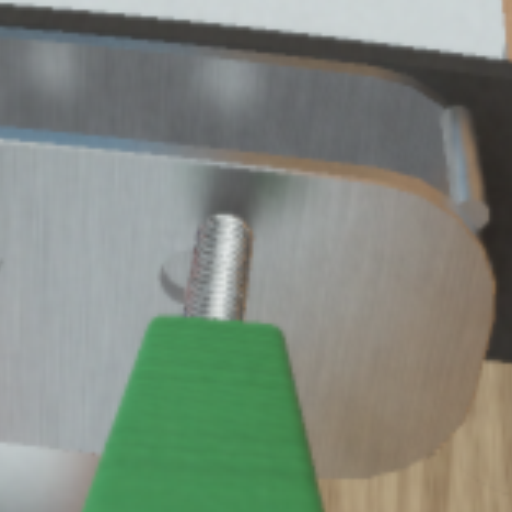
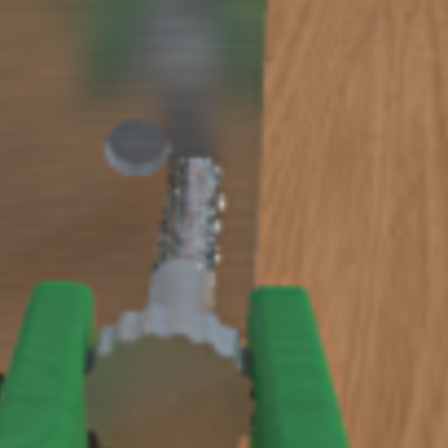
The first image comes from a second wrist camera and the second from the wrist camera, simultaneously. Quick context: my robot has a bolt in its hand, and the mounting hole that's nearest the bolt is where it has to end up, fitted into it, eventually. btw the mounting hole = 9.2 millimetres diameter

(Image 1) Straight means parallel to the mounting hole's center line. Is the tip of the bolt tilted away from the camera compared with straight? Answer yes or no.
no

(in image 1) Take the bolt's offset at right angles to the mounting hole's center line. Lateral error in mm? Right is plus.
3.4 mm

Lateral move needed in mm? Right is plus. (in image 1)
-3.4 mm

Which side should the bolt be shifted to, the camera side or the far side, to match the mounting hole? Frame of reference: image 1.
The far side, 8.8 mm.

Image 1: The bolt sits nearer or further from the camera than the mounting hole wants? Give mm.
Nearer, 8.8 mm.

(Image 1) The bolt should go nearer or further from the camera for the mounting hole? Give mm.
Further, 8.8 mm.
